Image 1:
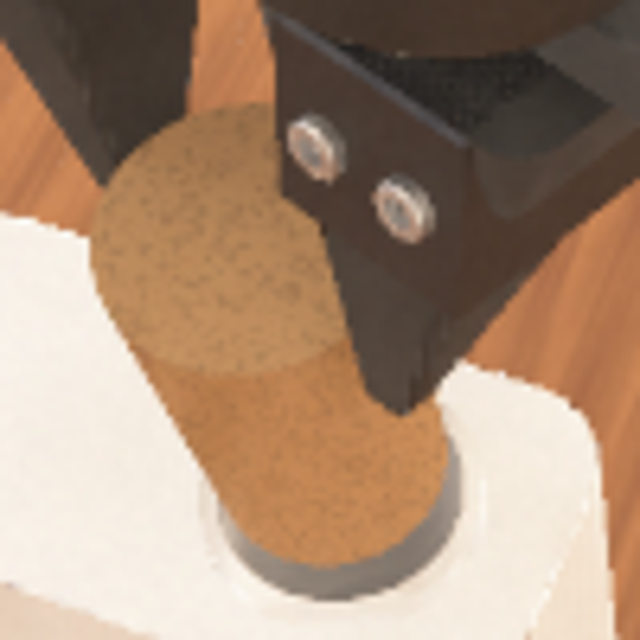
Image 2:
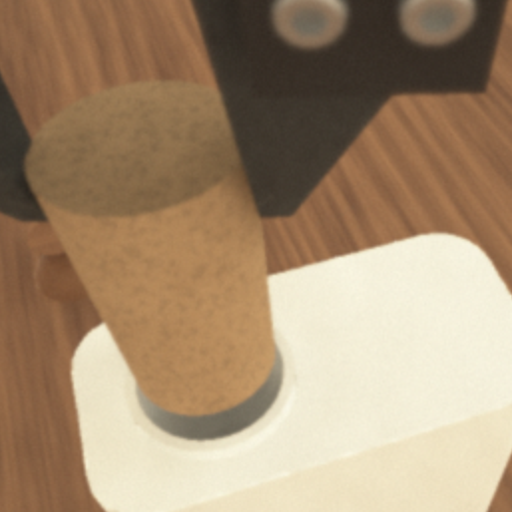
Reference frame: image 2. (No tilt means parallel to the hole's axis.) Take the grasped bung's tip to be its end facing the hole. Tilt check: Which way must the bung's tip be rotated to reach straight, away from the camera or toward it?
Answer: The tip must be rotated 4.2° away from the camera.

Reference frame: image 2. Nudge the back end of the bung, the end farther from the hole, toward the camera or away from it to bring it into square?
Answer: Toward the camera
